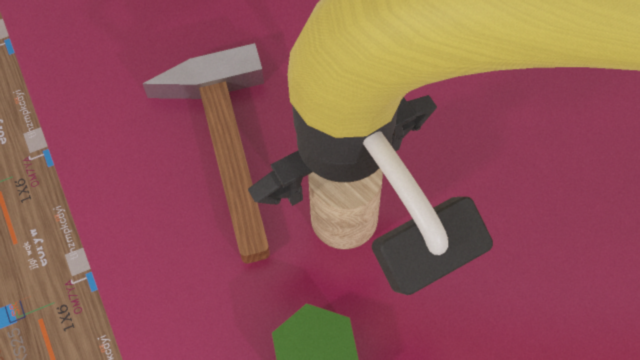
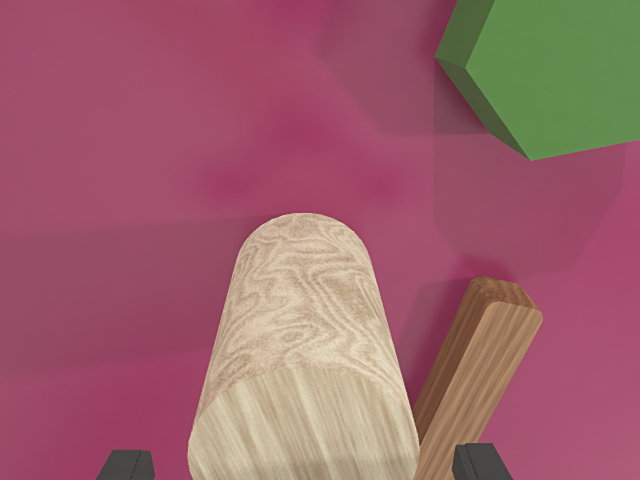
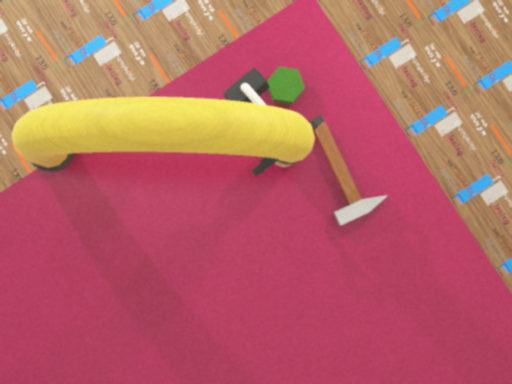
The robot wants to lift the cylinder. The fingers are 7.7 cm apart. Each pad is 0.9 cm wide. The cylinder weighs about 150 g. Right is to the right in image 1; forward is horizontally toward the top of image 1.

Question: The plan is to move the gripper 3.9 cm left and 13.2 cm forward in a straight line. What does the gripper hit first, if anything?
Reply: Nothing
